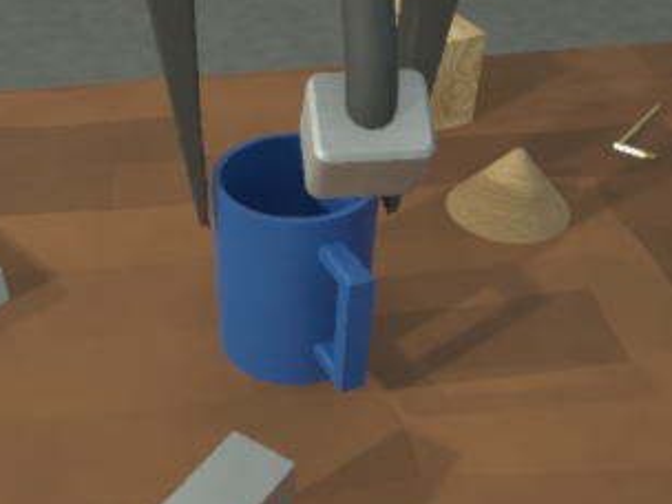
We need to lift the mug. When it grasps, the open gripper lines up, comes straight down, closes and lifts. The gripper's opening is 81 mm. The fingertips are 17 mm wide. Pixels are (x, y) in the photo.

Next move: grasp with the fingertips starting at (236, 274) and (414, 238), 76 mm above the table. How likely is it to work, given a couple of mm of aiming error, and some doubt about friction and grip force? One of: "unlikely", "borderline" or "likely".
likely
